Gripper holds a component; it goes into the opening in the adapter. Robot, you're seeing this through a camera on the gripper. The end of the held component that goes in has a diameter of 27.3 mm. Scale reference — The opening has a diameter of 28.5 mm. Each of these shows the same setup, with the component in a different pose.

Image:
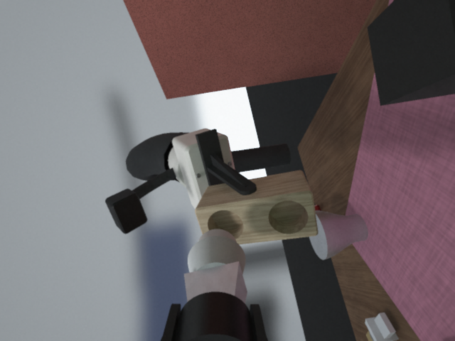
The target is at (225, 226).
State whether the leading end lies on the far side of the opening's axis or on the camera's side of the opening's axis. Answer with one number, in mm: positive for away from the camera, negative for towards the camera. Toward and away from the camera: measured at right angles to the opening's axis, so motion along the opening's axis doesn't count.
-1
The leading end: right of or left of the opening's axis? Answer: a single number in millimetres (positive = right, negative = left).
-2
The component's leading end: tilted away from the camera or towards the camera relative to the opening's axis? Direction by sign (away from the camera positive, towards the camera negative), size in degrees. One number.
+6
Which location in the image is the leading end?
(217, 245)

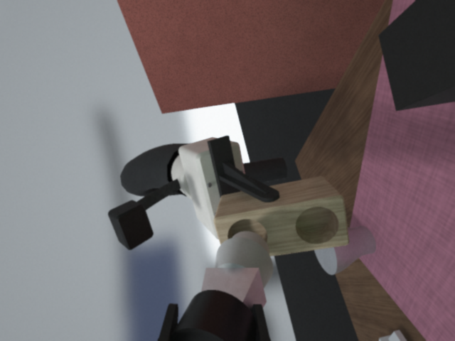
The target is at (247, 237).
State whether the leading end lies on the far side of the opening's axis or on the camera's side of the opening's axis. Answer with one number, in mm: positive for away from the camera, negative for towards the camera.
+2
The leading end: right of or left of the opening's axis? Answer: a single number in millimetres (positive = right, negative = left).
+2
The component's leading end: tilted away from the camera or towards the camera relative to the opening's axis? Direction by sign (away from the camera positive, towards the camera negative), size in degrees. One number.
0
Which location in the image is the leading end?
(249, 248)

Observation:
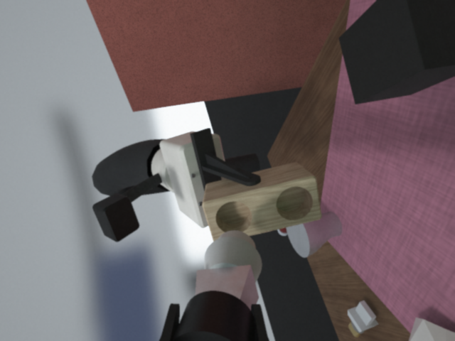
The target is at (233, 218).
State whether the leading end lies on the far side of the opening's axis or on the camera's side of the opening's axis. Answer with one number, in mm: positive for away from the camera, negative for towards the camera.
+8
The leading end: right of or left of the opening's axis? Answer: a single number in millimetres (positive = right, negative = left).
-1
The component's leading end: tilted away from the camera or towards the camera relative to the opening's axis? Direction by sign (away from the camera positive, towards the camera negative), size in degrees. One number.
+2
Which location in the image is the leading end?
(236, 247)

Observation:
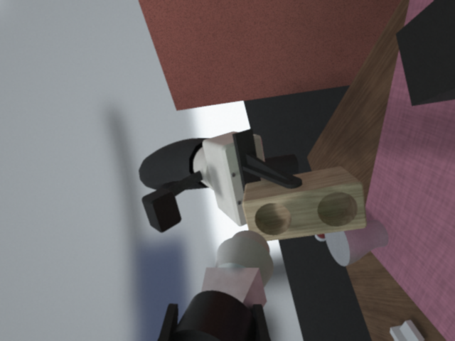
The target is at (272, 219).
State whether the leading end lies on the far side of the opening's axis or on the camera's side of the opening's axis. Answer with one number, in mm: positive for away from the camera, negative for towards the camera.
+3
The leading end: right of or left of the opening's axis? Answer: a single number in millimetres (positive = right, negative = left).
-17
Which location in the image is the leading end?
(249, 247)

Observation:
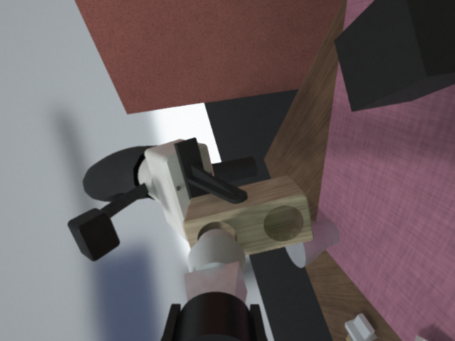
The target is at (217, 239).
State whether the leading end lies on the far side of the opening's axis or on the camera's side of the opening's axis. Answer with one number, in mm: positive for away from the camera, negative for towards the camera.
0
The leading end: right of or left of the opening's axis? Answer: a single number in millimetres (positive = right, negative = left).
0
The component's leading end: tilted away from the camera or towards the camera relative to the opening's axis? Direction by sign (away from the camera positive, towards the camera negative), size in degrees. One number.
0
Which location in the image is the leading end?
(217, 245)

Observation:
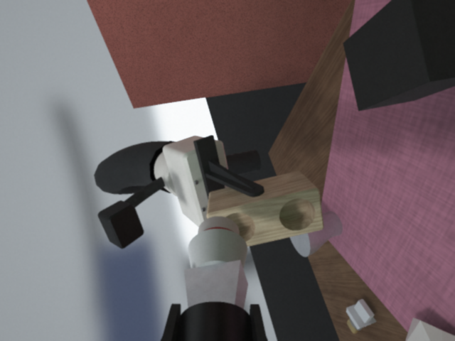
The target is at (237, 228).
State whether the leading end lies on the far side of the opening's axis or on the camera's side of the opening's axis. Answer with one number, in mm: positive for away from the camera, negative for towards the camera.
-16
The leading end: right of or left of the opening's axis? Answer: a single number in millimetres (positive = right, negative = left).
-14
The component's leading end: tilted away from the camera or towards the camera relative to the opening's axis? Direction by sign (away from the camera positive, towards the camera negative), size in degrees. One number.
-12
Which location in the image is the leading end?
(218, 231)
